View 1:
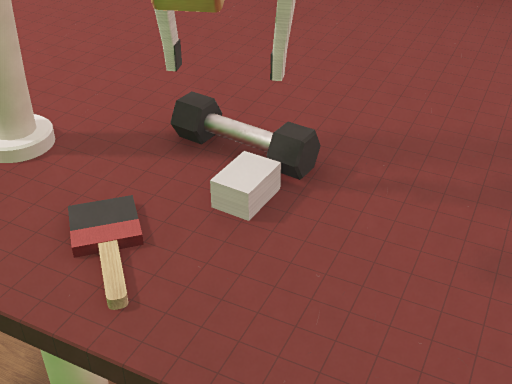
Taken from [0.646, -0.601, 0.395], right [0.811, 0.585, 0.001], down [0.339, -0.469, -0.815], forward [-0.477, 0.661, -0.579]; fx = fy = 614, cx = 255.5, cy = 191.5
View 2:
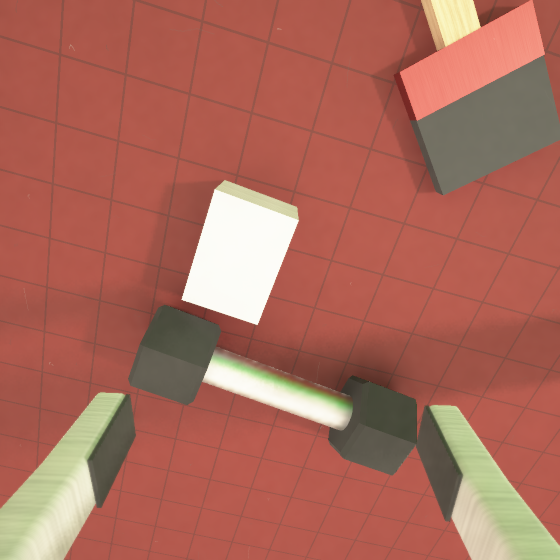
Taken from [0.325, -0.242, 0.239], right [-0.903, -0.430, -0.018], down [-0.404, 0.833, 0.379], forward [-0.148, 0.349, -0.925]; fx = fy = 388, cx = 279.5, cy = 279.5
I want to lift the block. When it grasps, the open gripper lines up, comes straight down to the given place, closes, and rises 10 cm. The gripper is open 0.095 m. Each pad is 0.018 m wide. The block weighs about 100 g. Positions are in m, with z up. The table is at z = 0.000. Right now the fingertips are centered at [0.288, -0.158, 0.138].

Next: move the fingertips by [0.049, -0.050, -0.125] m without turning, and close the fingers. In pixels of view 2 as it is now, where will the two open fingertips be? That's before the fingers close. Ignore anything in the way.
[157, 166] and [325, 172]

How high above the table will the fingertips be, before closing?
0.013 m

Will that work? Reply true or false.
false
